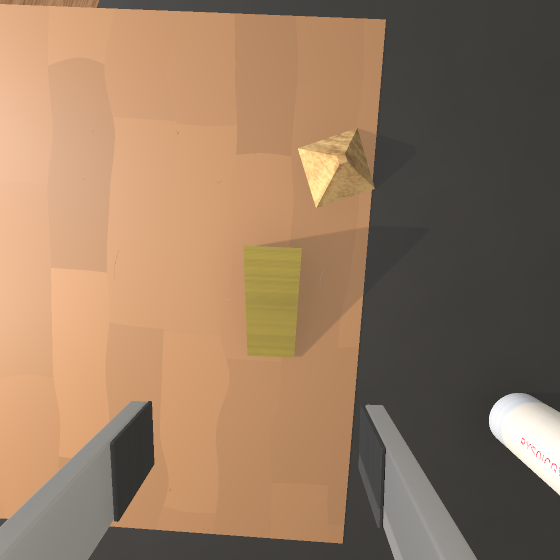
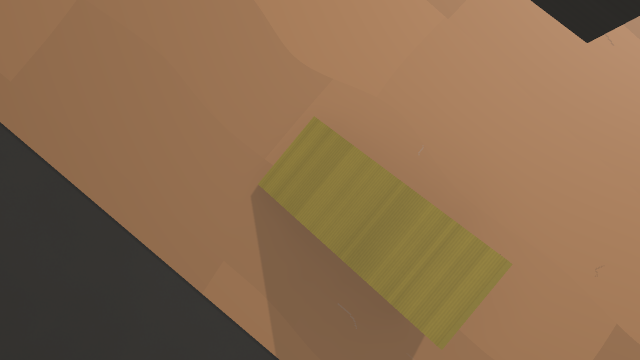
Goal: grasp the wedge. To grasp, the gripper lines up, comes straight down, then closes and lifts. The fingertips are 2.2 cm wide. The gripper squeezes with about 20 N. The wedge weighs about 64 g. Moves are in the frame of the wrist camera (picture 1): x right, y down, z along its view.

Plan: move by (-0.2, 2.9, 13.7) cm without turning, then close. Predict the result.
The fingers miss it, and close on air.

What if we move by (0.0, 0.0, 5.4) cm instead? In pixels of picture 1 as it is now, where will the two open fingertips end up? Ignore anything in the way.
(198, 378) and (331, 380)

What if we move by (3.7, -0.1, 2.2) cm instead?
(270, 402) and (439, 405)

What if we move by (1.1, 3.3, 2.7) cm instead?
(206, 479) and (368, 483)

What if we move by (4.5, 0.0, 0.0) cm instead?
(294, 432) and (502, 436)
